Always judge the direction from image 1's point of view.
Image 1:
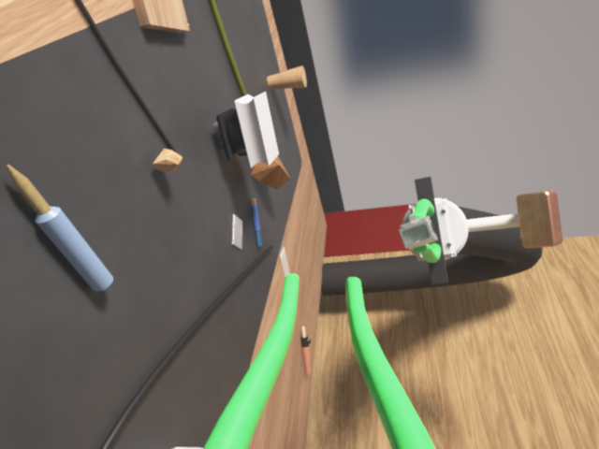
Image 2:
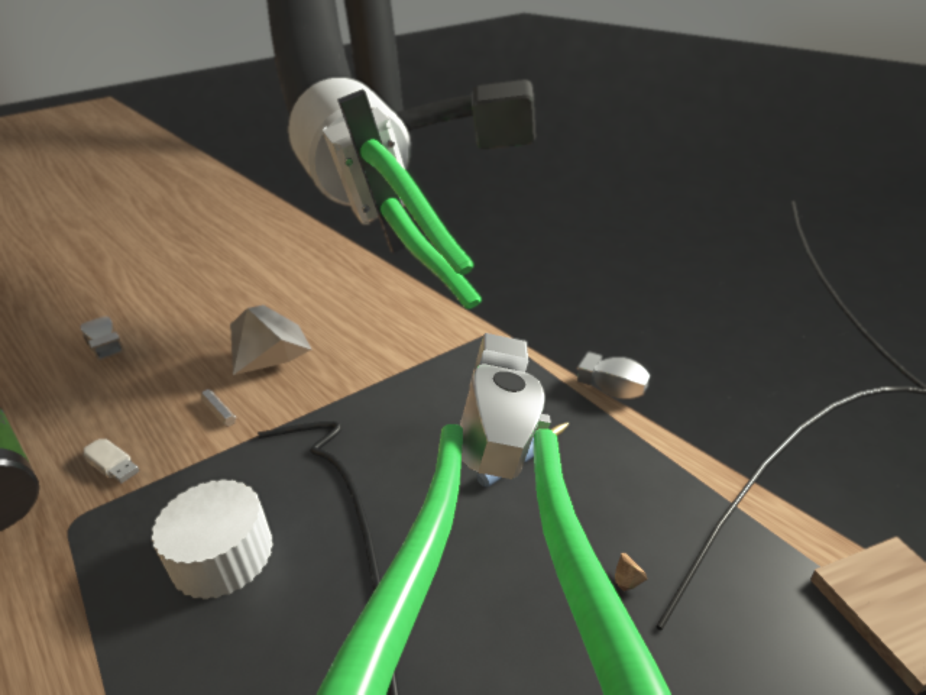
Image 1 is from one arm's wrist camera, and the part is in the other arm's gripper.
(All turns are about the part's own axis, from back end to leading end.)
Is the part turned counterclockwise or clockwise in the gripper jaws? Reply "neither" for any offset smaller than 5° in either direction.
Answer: Counterclockwise
